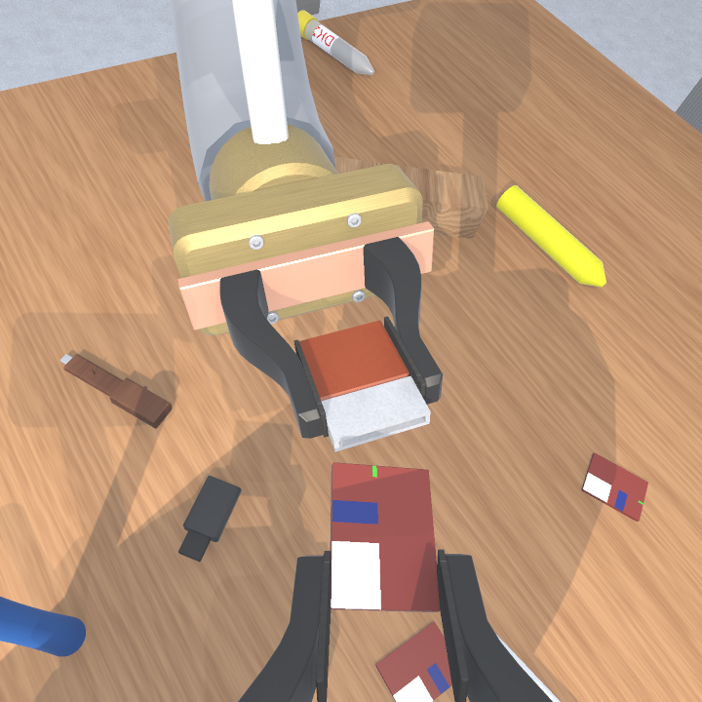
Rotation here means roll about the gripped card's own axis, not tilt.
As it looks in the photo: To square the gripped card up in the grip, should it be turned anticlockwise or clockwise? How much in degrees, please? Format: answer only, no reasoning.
14° anticlockwise
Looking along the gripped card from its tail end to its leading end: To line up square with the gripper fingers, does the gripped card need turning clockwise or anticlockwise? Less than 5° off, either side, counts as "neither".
Anticlockwise
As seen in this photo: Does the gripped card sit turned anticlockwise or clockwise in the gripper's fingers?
Clockwise
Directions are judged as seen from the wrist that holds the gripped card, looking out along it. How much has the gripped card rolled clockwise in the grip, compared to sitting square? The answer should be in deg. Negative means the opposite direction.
14
